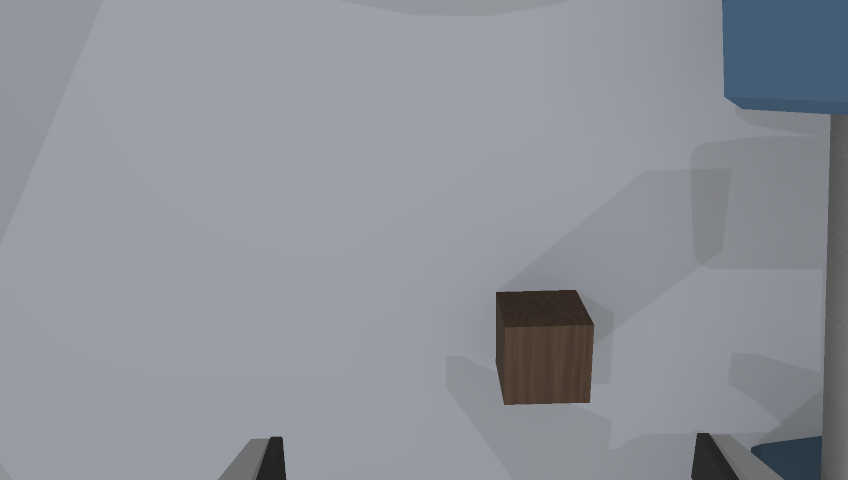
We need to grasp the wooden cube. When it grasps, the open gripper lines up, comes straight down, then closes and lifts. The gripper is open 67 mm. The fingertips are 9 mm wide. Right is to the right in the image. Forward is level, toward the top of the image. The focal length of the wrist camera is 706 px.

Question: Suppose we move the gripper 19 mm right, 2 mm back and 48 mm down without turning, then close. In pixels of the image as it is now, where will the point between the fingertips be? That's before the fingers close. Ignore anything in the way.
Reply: (551, 335)

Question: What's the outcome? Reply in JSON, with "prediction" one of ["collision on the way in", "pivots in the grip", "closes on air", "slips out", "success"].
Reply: {"prediction": "closes on air"}

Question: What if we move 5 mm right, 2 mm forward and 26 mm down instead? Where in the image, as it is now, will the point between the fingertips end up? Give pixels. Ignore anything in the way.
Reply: (504, 367)

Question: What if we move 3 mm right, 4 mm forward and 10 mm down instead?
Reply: (504, 400)

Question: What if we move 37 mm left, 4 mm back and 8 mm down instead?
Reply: (276, 446)

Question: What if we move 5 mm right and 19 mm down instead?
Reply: (507, 393)

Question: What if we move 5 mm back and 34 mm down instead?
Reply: (474, 377)
